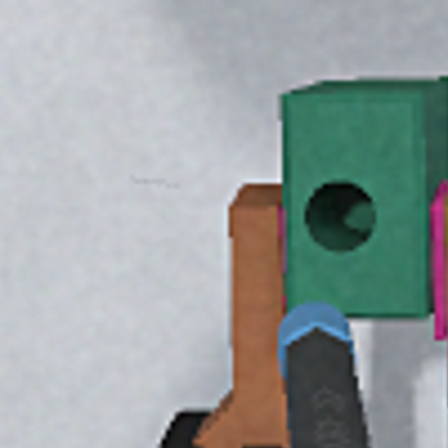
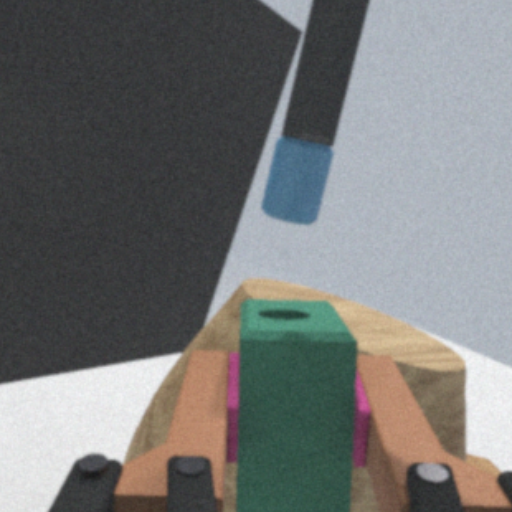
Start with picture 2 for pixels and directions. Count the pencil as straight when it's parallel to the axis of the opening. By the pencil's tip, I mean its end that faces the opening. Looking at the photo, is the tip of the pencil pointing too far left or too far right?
It's pointing too far left.
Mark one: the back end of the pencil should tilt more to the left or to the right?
left
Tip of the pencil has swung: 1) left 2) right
1
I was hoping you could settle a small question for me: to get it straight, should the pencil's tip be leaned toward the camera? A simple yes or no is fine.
Yes
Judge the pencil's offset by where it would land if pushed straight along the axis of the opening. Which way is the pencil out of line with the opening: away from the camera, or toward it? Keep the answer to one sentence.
It is out of line toward the camera.
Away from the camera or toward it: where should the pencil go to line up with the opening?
Away from it
